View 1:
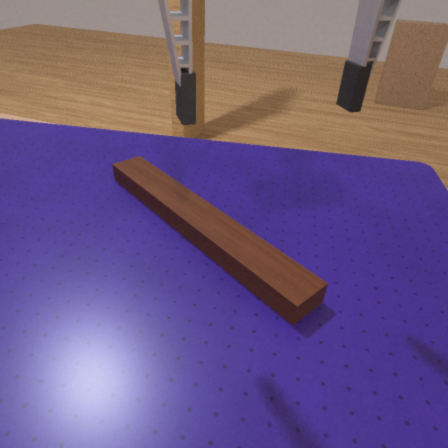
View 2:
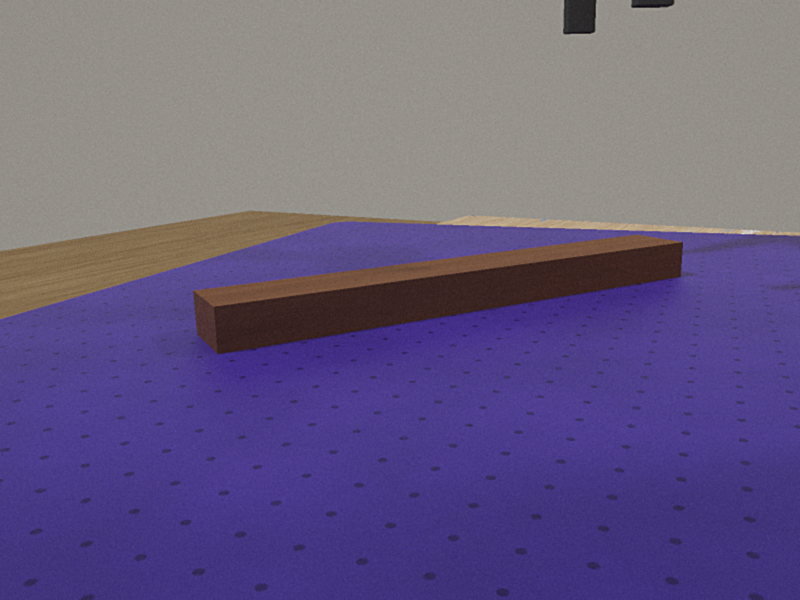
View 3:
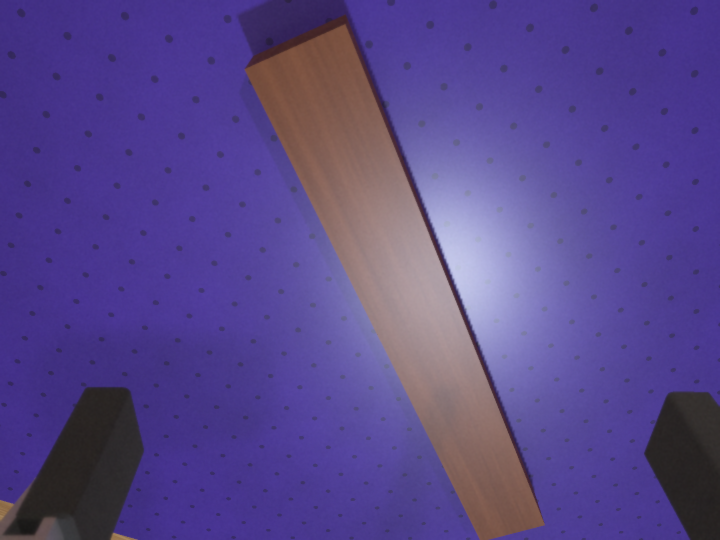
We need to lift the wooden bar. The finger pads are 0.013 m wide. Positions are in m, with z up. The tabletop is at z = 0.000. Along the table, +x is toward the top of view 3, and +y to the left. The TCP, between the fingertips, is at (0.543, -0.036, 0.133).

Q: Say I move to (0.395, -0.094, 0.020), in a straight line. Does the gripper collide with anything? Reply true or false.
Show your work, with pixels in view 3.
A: Path of the gripper's tip: (398, 421) to (494, 470)
Height above the table: 0.133 m to 0.020 m
Nothing is in the way.
Answer: false

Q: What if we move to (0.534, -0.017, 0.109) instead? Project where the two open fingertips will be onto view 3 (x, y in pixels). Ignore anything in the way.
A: (91, 370) and (510, 374)

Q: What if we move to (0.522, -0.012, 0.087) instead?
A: (114, 350) and (467, 354)
